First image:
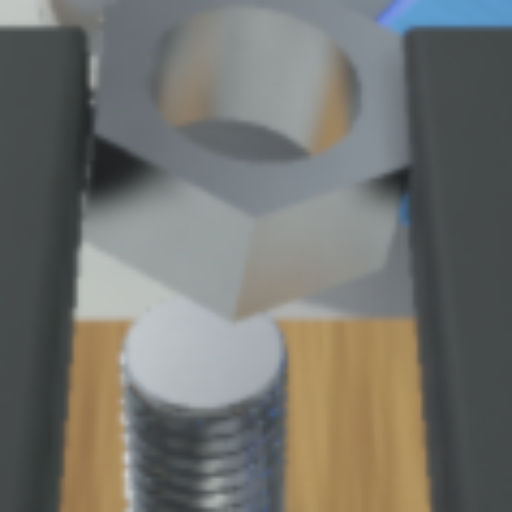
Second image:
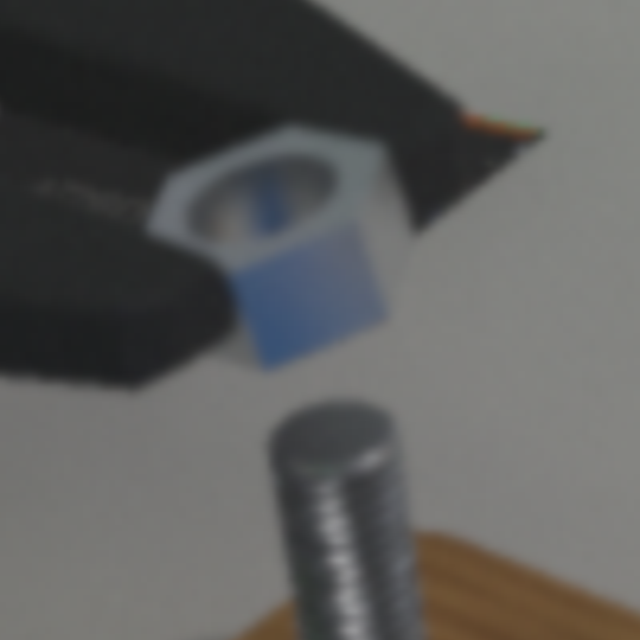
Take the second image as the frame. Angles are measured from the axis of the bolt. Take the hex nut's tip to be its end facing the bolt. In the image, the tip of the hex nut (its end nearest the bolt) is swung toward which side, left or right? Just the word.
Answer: right

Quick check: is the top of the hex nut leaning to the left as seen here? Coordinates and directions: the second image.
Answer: Yes.

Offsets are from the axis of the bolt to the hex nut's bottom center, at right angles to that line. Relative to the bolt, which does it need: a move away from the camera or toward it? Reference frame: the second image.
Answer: away

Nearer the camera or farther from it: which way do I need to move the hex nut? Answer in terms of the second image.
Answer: Farther from it.

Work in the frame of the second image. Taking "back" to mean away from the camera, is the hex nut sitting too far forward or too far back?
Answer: too far forward

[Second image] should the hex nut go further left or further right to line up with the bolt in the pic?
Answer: further right

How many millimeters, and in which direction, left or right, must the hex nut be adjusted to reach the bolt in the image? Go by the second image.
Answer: 1.0 mm, right

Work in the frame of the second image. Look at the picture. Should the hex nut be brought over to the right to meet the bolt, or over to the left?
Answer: right
